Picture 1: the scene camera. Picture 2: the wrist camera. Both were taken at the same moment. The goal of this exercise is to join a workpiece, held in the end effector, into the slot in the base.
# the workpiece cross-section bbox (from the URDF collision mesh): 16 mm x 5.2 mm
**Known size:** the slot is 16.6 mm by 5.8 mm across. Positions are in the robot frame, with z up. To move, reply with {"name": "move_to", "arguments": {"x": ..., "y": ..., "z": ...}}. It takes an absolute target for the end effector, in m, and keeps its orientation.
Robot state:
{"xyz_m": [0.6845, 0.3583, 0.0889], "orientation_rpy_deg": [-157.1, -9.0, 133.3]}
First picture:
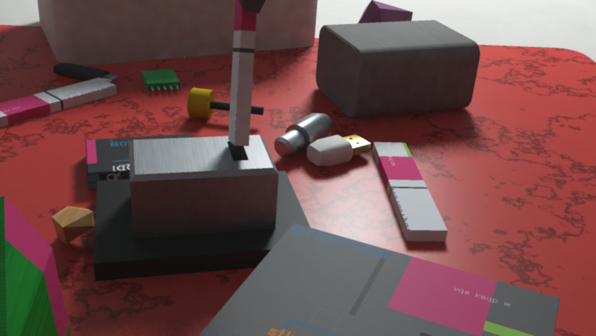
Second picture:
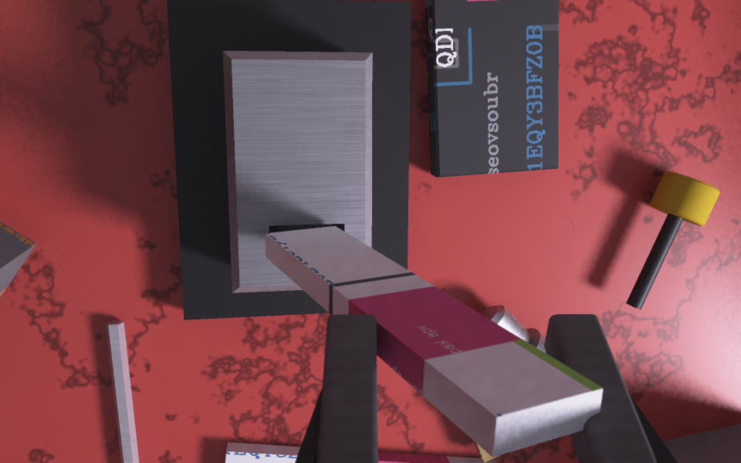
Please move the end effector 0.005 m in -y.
{"name": "move_to", "arguments": {"x": 0.6845, "y": 0.3533, "z": 0.0889}}
